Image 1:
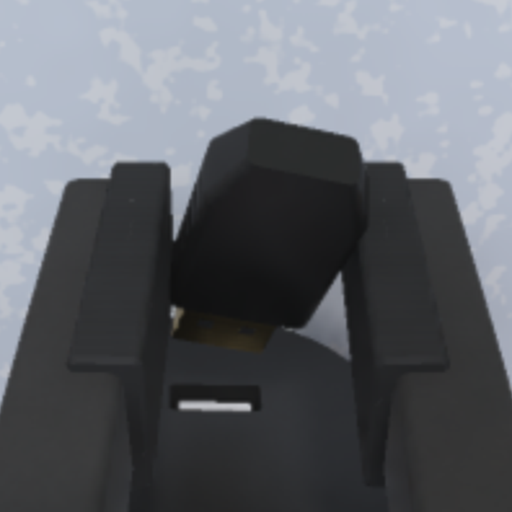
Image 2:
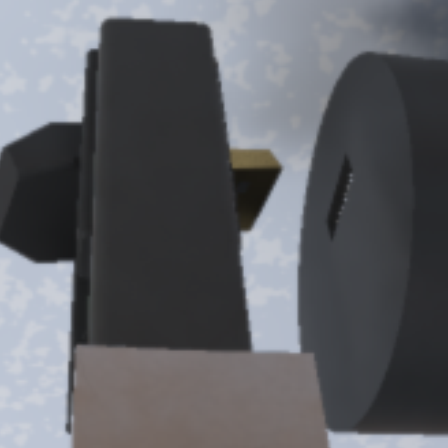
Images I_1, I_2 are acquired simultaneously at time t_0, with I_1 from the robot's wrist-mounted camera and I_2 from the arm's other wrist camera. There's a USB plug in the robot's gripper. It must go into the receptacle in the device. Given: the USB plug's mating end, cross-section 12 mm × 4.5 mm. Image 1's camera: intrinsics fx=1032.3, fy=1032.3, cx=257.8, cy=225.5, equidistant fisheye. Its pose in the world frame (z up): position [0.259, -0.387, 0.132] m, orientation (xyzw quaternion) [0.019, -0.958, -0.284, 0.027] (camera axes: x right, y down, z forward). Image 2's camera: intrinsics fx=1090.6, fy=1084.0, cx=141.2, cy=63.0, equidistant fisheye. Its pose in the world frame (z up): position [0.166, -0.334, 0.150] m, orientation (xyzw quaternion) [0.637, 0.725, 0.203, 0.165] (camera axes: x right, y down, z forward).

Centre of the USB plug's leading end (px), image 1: (218, 331)
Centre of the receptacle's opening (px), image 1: (215, 397)
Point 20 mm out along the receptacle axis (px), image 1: (219, 279)
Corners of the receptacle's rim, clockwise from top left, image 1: (169, 383), (260, 385), (262, 410), (168, 409)
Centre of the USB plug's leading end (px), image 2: (260, 190)
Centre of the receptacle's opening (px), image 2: (339, 197)
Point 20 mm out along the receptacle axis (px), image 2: (202, 185)
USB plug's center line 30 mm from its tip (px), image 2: (71, 193)
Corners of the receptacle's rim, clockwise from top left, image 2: (346, 151), (352, 172), (331, 242), (326, 220)
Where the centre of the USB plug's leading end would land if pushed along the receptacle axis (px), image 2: (339, 197)
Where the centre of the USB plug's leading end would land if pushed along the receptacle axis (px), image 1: (215, 397)

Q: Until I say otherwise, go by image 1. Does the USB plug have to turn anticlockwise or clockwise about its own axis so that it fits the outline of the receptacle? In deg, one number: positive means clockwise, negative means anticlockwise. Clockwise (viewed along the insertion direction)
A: -2

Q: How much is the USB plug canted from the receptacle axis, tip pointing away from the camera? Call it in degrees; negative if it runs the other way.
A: 24

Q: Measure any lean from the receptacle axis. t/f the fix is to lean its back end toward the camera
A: false

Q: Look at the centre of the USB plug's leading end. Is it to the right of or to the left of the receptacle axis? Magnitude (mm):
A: 0.0 mm

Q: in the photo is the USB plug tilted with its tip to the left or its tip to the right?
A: left

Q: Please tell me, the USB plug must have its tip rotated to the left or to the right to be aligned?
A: To the right.
